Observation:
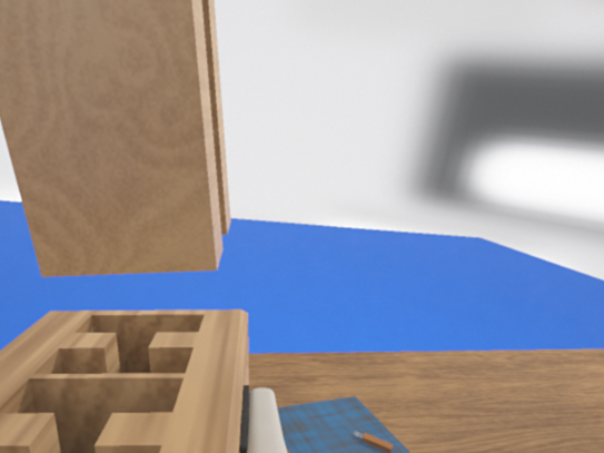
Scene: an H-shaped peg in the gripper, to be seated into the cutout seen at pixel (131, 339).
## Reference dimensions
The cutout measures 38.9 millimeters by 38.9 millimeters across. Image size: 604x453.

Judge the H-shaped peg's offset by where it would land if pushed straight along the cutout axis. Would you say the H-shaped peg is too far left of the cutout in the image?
No
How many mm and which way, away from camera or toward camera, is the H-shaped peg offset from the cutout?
13 mm toward the camera.
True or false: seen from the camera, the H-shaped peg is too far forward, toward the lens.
True
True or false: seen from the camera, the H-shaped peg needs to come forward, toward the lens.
False
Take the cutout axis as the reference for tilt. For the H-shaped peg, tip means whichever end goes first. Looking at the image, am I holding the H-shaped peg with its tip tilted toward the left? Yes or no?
No
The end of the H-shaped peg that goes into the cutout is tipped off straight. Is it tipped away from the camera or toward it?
away
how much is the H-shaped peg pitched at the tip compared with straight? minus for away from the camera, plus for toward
-5°
